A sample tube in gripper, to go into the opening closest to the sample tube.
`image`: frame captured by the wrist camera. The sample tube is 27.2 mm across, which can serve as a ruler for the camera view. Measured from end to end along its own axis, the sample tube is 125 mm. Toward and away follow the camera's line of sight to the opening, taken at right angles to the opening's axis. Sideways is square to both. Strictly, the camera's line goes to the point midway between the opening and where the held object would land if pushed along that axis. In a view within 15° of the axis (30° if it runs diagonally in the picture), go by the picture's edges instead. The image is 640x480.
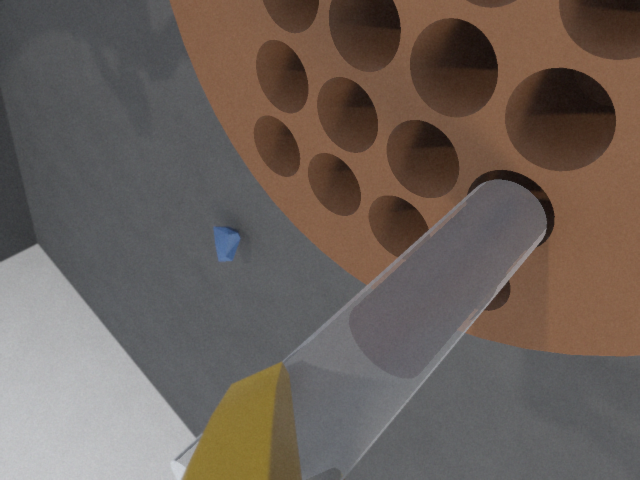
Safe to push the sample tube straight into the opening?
Yes. It's lined up and straight, so push it straight in.
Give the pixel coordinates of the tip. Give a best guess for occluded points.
(506, 215)
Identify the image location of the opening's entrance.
(507, 211)
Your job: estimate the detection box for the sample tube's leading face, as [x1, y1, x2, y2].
[472, 182, 543, 247]
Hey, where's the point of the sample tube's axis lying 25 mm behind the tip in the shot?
(469, 253)
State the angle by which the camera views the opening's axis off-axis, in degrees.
38 degrees
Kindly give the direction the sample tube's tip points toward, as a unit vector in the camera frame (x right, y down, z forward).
[0.66, -0.49, 0.57]
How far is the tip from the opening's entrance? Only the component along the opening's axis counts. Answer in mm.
1.4 mm
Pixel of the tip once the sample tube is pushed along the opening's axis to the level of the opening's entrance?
(508, 213)
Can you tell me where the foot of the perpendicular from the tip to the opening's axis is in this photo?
(506, 213)
